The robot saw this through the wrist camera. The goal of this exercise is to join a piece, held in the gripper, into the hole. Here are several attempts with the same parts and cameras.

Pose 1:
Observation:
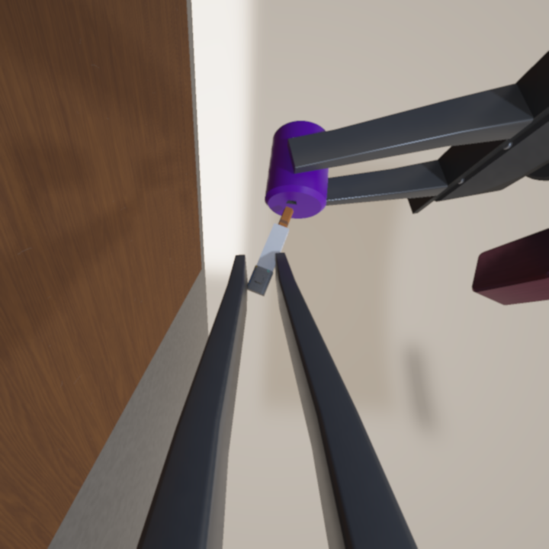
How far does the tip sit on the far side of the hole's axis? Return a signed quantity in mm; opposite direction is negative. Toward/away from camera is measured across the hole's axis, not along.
1
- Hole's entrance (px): (291, 202)
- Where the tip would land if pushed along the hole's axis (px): (289, 203)

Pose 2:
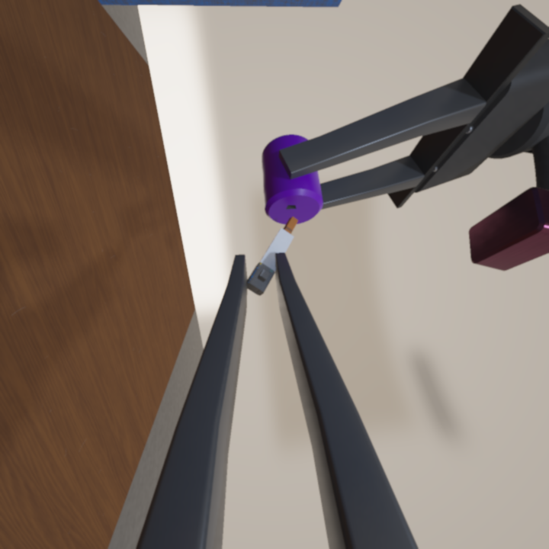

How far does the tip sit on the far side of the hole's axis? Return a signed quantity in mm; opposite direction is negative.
4
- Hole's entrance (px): (291, 207)
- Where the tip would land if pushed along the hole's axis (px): (293, 210)

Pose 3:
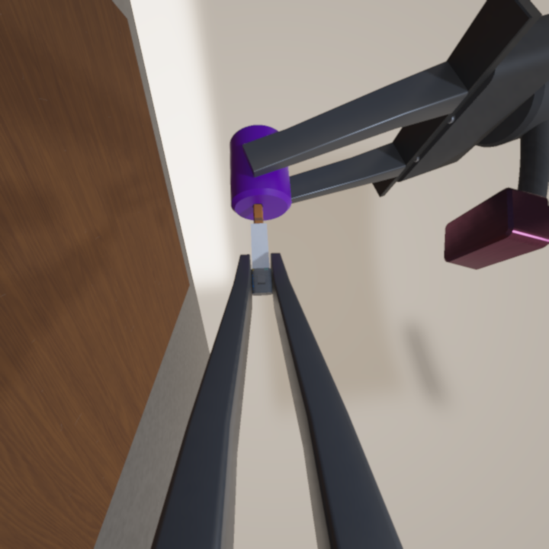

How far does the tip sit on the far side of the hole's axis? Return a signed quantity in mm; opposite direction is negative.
0
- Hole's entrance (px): (257, 205)
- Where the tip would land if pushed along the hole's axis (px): (257, 205)

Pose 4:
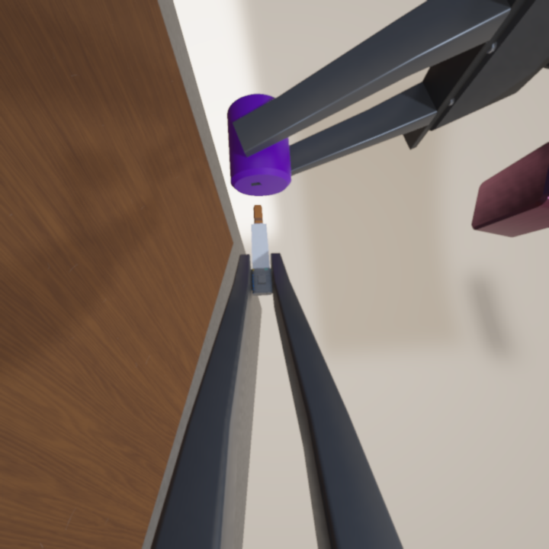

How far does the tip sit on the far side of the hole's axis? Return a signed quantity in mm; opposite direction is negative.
1
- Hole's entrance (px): (255, 184)
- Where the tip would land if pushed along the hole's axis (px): (256, 184)

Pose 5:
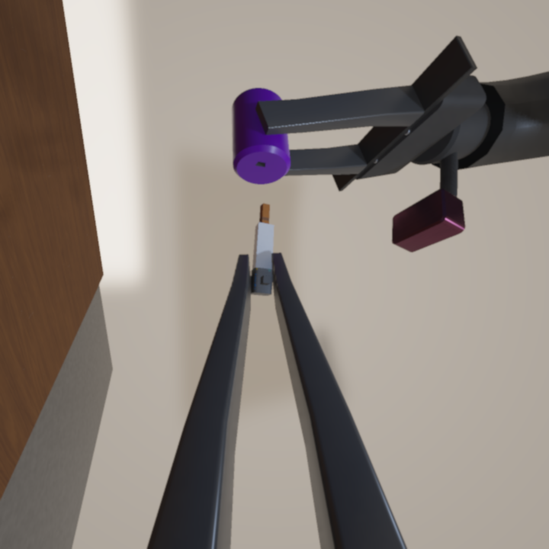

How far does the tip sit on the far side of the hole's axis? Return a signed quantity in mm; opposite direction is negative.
-2
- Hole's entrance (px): (261, 164)
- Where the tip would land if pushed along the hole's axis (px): (263, 162)
